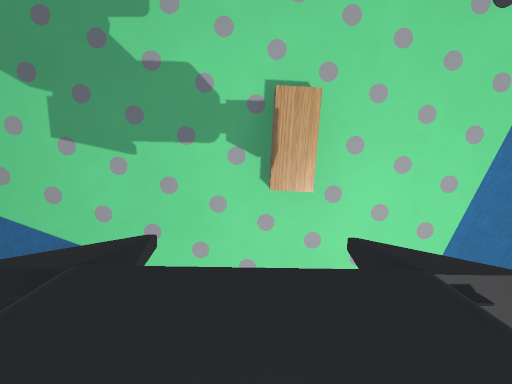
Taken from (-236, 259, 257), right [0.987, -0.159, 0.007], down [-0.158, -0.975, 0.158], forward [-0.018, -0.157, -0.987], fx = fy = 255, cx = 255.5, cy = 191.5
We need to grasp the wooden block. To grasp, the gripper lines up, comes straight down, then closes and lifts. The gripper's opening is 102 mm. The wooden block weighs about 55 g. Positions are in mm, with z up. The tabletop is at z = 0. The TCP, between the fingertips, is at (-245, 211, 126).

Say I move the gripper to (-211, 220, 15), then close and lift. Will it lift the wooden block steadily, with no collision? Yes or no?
Yes

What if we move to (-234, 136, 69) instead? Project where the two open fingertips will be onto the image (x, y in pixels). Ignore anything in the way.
(217, 302) and (344, 304)

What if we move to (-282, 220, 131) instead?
(78, 239) and (276, 242)

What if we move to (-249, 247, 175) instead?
(61, 189) and (376, 194)
